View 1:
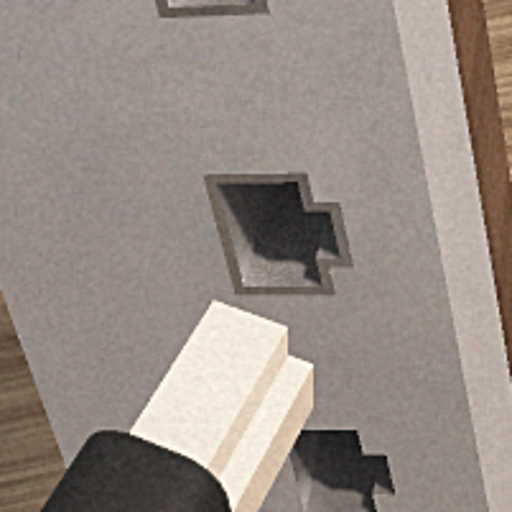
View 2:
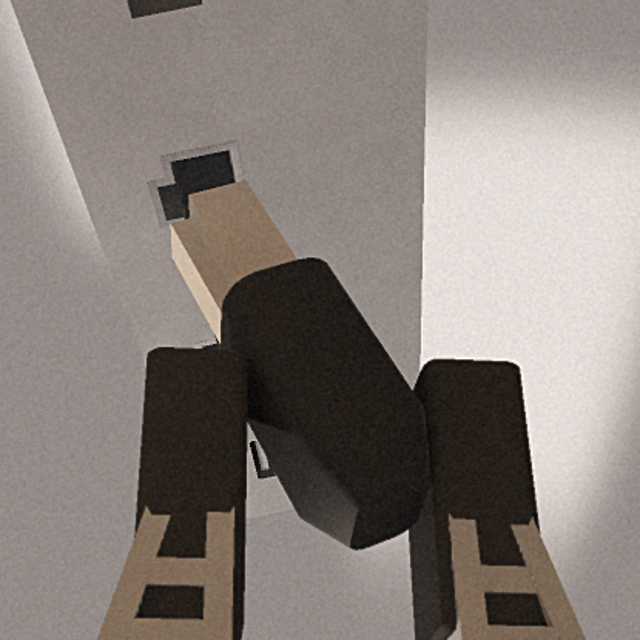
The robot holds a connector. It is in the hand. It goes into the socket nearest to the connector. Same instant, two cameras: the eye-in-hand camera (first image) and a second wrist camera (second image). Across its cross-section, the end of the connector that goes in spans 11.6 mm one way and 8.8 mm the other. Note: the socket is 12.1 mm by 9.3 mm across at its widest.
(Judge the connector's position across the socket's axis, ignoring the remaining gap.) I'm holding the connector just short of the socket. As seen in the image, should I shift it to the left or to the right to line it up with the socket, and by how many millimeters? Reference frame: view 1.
To the left, 1.2 mm
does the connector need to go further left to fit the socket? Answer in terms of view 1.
yes
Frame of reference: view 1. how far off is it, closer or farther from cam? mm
farther, 3.9 mm
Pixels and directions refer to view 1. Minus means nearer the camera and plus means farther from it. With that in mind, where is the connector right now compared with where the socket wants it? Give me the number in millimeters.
+3.9 mm
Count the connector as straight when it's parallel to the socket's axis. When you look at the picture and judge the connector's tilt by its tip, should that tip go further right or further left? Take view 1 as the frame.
The tip should go further left.
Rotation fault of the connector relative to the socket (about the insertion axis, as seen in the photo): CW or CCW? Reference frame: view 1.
CW
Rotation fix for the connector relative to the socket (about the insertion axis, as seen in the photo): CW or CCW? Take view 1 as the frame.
CCW
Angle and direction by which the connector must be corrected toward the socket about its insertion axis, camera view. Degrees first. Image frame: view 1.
10° counterclockwise
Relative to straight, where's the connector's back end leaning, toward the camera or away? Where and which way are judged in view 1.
It's leaning away from the camera.
